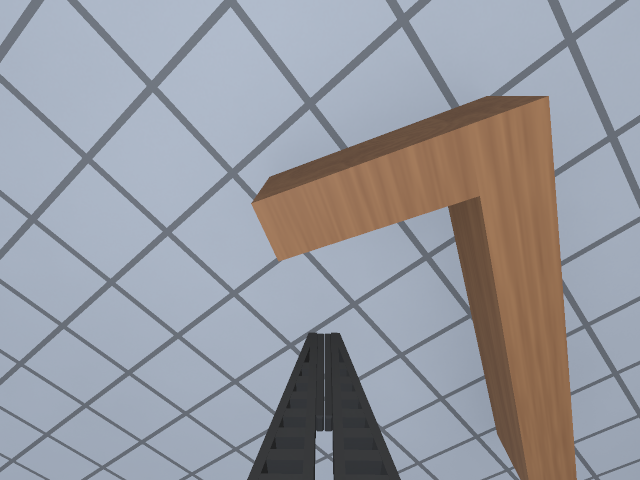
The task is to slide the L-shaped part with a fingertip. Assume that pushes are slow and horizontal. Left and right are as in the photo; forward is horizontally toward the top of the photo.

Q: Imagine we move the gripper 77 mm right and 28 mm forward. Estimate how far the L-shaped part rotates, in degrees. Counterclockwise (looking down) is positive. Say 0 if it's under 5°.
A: 0
